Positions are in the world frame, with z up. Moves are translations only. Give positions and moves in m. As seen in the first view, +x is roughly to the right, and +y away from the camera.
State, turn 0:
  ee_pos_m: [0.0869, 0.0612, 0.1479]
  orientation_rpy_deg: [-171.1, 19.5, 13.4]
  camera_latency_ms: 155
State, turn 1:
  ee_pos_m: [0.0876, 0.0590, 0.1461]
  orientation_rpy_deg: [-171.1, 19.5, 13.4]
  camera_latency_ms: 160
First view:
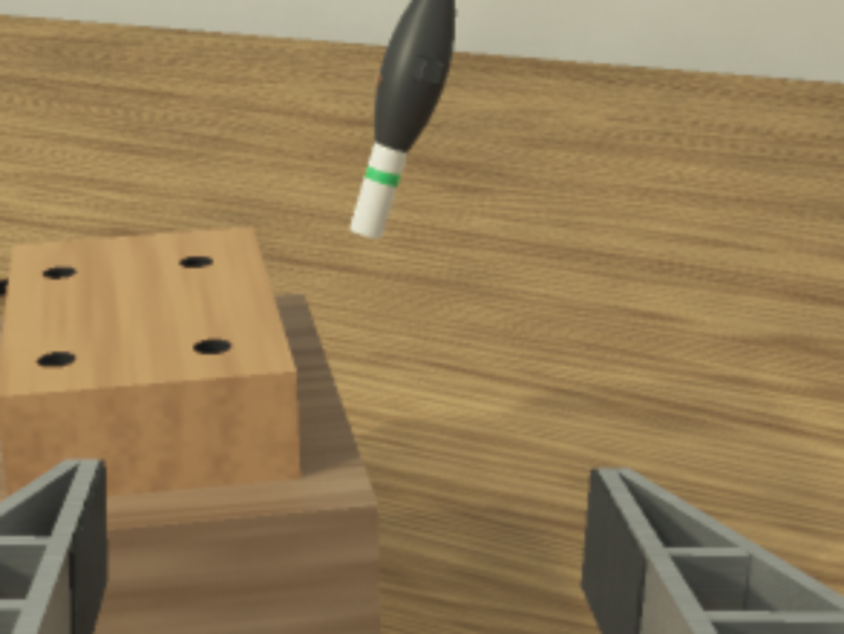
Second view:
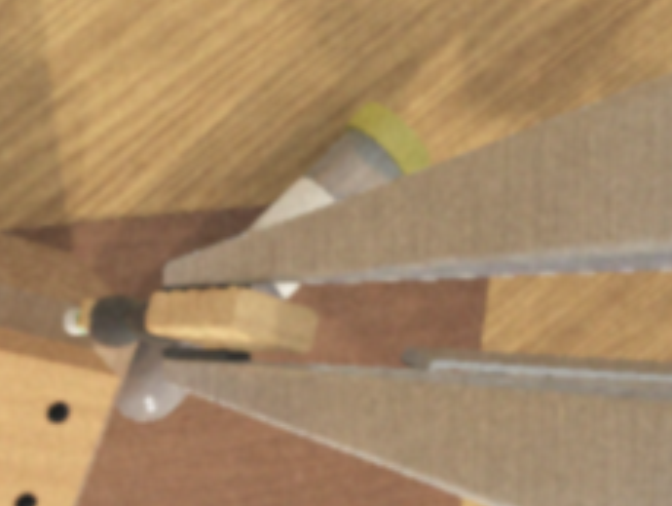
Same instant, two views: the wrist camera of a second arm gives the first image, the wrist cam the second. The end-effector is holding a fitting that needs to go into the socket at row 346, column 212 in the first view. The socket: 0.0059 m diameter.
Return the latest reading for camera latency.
160 ms
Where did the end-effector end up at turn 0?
[0.0869, 0.0612, 0.1479]
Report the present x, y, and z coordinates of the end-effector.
[0.0876, 0.0590, 0.1461]
